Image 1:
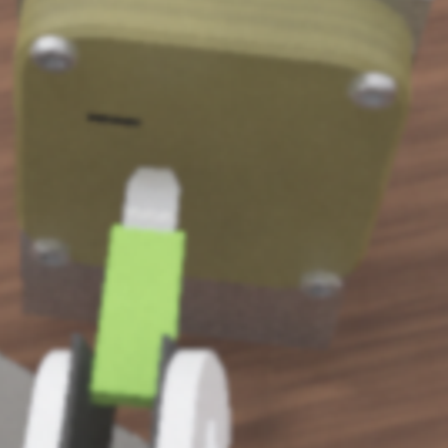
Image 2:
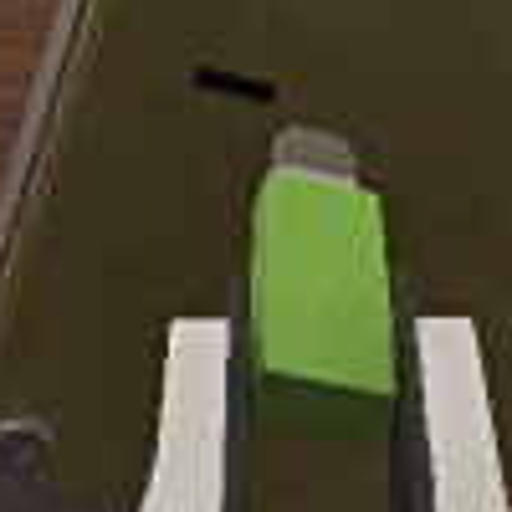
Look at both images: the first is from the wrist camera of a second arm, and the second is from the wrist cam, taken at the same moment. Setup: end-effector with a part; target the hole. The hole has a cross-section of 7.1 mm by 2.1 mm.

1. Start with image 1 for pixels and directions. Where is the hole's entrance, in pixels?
(114, 120)
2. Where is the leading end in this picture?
(155, 170)
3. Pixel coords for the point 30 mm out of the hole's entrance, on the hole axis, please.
(87, 335)
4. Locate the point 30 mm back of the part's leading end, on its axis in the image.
(130, 398)
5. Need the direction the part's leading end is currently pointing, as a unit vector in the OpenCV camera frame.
[0.12, -0.84, 0.53]
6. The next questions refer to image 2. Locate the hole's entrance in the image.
(235, 85)
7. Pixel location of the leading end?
(313, 134)
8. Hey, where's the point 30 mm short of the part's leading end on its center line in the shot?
(322, 405)
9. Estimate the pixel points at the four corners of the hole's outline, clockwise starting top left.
(198, 64), (279, 85), (271, 106), (191, 85)
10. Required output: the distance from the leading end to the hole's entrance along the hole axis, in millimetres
7.7 mm
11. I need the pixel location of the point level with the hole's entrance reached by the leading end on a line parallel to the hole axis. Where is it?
(311, 83)
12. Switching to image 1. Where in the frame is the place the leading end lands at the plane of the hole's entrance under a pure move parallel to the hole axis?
(161, 117)
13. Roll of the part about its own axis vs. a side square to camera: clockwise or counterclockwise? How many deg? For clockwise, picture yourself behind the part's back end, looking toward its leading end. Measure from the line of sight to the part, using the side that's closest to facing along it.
Hard to tell from this view: probably between 24 degrees clockwise and 7 degrees counterclockwise. A closer look or another angle would help.
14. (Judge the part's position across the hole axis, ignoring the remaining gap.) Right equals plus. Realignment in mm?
-6.0 mm
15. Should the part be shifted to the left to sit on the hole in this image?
Yes
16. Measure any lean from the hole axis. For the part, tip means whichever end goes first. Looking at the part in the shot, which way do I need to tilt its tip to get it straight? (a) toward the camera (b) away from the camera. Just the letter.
b
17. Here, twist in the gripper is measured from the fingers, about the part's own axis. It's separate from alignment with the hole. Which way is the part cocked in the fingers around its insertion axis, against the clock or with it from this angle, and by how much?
With the clock, 15°
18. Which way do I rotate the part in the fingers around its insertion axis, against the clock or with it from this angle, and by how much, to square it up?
Against the clock, 15°
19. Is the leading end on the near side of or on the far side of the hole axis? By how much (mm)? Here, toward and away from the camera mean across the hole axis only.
near side, 2.1 mm
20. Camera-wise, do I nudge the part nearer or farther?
farther
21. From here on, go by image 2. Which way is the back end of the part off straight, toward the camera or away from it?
Away from the camera, by 2°.
